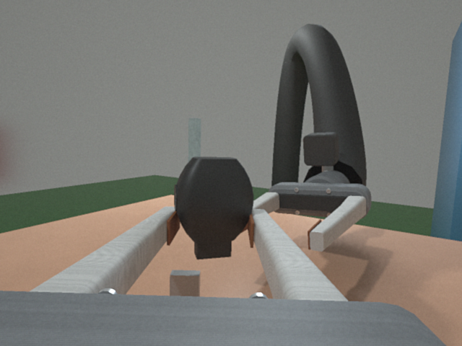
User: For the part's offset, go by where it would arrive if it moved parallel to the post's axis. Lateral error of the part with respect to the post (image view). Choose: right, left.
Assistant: Right

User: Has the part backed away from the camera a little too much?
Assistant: Yes

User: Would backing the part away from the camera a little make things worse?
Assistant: Yes

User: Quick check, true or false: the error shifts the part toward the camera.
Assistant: False

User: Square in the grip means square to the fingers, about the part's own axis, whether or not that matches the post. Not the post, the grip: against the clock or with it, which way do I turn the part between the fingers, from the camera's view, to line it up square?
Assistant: with

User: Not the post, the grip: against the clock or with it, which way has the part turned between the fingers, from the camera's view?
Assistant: against

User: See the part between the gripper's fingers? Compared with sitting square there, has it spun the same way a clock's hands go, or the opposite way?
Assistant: It has spun the opposite way to a clock's hands, by 15.9°.

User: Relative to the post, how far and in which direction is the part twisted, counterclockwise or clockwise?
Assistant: It's twisted 15.9° counterclockwise.
